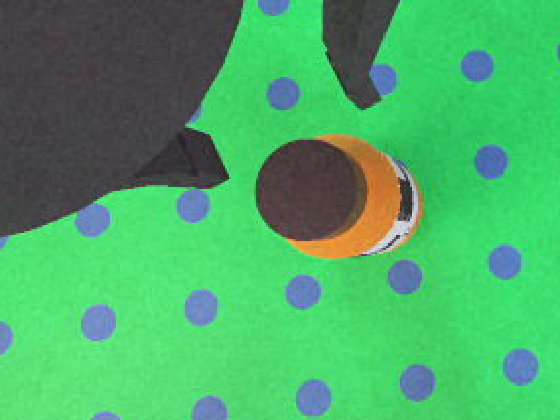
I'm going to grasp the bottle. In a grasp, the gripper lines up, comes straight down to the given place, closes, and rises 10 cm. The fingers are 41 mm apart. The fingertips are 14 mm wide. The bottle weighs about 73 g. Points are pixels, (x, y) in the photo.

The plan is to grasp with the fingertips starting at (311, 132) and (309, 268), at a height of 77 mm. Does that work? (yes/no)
yes
